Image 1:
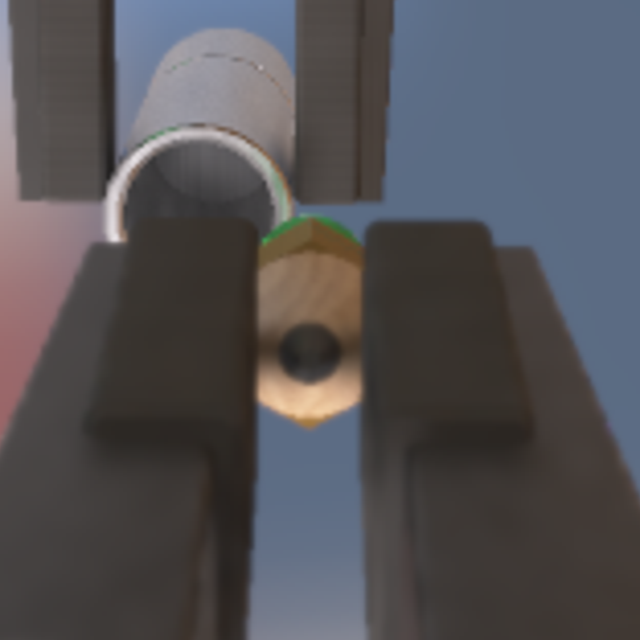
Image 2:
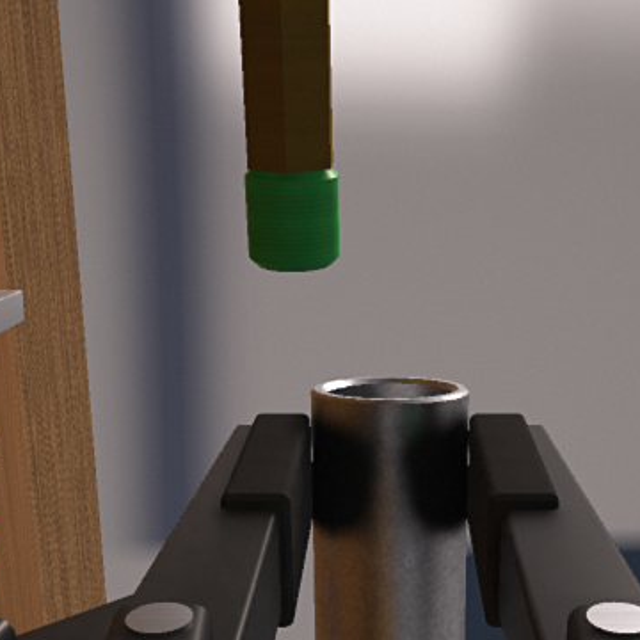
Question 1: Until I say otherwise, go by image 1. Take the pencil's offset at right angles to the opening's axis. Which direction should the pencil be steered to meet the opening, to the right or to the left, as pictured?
It should be steered to the left.
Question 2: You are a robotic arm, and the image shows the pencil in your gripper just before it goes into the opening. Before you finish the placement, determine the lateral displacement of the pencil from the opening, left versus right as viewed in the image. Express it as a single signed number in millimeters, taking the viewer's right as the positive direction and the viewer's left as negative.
+11 mm
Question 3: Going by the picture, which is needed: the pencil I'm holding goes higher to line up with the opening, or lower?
higher
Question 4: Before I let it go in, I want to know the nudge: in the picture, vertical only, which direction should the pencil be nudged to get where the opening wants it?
Up
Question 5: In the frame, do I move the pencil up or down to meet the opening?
up
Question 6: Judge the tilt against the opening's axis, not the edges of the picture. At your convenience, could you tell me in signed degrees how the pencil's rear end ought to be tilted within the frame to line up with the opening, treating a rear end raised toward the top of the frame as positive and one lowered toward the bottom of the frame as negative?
-11°
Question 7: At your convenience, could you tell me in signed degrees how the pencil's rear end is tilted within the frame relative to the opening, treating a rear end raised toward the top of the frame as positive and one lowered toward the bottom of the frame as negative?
+11°
